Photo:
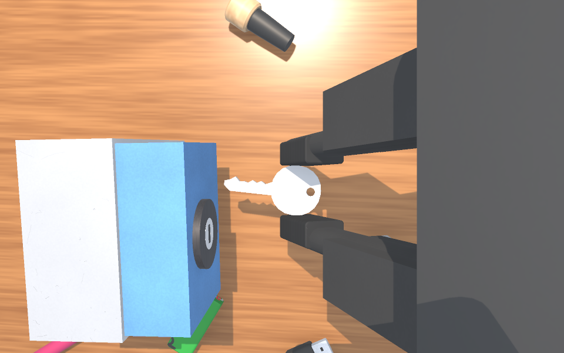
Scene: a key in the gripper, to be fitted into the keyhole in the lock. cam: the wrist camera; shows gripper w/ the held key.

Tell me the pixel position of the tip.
[224, 182]

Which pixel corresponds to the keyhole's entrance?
[209, 233]

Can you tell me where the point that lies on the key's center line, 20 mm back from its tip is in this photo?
[265, 187]

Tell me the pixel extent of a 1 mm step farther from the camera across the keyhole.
0.6

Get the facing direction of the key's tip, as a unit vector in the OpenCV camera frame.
[-0.98, -0.10, 0.14]

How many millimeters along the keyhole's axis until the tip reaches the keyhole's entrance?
1.5 mm

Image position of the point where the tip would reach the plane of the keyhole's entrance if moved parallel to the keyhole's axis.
[221, 182]

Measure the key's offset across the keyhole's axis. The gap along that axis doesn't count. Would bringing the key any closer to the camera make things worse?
No

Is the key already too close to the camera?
No

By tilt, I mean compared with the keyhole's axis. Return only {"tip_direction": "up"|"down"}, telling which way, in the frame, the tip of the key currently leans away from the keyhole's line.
{"tip_direction": "up"}

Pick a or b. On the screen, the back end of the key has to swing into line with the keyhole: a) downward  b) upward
b

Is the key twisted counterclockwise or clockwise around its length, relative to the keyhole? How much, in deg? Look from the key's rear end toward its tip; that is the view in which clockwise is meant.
Hard to tell from this view: somewhere between 24.0 degrees clockwise and 8.0 degrees counterclockwise. I'd look again from closer, or from another side.

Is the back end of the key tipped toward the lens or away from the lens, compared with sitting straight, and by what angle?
Toward the lens, 3.1°

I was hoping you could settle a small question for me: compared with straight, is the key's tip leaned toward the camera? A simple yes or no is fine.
No

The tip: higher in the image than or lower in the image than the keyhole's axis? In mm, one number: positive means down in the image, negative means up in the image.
-22.6

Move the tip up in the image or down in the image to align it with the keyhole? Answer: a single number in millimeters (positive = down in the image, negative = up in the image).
22.6

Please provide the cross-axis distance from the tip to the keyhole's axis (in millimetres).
32.1
